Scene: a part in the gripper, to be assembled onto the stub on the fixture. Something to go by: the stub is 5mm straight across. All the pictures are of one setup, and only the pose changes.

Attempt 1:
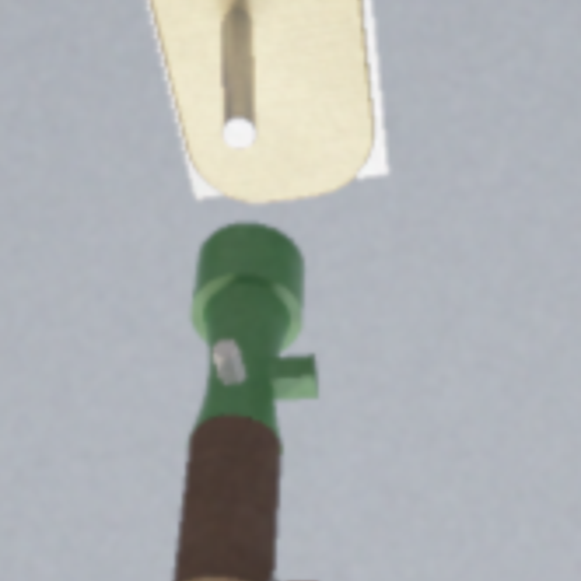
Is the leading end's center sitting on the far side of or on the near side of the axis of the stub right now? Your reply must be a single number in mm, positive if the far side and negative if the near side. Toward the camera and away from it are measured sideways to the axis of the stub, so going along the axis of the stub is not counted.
-0.3

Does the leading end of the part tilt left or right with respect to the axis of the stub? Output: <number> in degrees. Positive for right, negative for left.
+4

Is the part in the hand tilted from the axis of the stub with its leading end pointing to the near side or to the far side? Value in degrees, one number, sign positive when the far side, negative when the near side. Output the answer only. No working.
-1

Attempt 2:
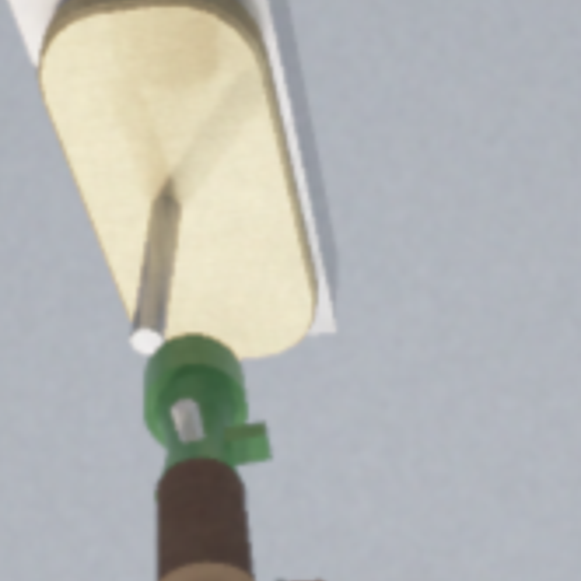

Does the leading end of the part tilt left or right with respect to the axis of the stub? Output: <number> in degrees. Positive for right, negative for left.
-4

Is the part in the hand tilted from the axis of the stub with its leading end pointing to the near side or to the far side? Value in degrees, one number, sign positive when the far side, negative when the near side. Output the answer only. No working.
+20

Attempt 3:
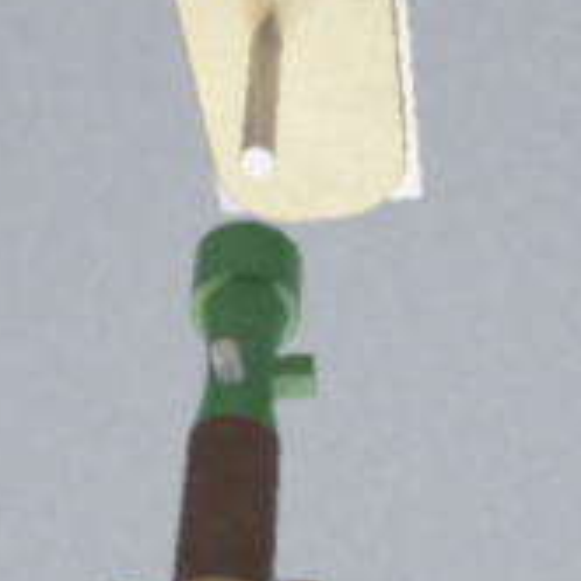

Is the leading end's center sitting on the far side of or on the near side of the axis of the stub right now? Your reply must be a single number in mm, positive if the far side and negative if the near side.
0.0

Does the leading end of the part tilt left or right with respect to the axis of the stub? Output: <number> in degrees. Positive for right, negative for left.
0

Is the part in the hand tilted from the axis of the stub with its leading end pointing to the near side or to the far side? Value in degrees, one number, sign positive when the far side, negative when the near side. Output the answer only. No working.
0
